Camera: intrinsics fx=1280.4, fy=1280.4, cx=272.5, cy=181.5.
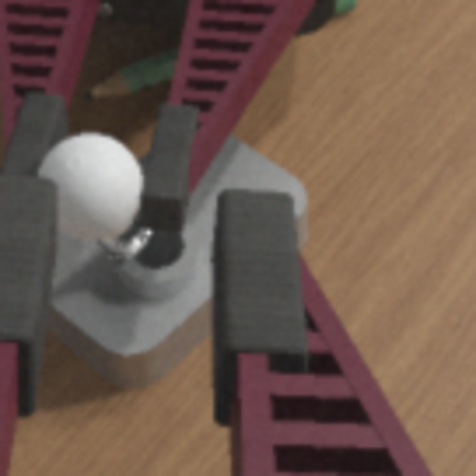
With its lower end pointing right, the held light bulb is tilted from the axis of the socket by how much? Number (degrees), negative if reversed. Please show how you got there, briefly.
Lower end at (124, 235)
30 mm back along its center line: (89, 186)
If it were straight, that would be at (112, 160)
The difference has a component of 25.7 px left
At about 4.16 px/mm, that's 25.7 / 4.16 = 6.2 mm
Its top leans asin(6.2 / 30) = 12° that way, so its lower end points right
=> 12

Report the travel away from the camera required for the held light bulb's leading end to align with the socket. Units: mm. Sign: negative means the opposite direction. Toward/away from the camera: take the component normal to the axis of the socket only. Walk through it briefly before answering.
Lower end at (124, 235), socket at (157, 246)
Gap along the axis ≈ 3.5 mm
Pushed straight in, it lands at (125, 243)
Its miss has a component of 7.6 px away from the camera
Scale that way ≈ 3.01 px/mm
Offset = 7.6 / 3.01 = 2.5 mm
=> -2.5

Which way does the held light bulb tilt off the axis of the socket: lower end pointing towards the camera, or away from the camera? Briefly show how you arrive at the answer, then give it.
Lower end at (124, 235)
30 mm back along its center line: (89, 186)
If it were straight, that would be at (112, 160)
The difference has a component of 18.8 px towards the camera
At about 3.12 px/mm, that's 18.8 / 3.12 = 6.0 mm
Its top leans asin(6.0 / 30) = 12° that way, so its lower end points away from the camera
=> Away

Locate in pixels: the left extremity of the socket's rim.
(130, 250)

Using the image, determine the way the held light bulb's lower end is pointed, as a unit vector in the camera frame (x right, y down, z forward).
[0.17, 0.43, 0.88]

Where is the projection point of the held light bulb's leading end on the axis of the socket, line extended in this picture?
(156, 238)
